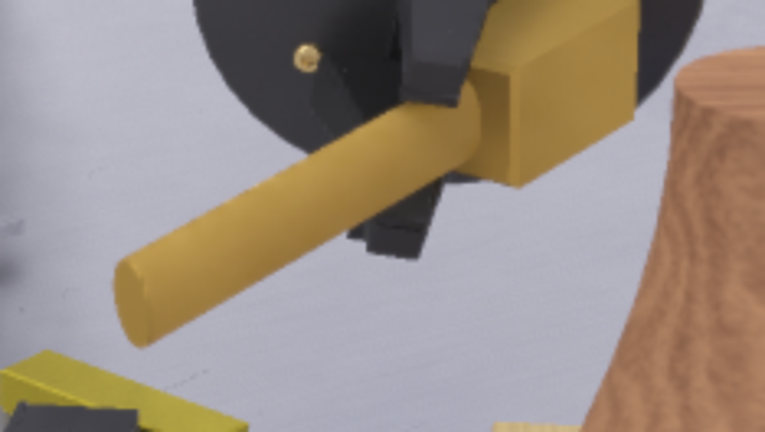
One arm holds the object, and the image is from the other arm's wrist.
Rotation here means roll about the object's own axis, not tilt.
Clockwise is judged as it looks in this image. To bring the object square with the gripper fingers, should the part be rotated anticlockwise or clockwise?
Clockwise

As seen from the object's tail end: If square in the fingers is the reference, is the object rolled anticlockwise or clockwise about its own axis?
Clockwise

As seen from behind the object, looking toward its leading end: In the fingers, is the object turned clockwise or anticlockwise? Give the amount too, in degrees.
Clockwise, 16°

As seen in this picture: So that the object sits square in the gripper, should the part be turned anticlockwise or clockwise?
Clockwise
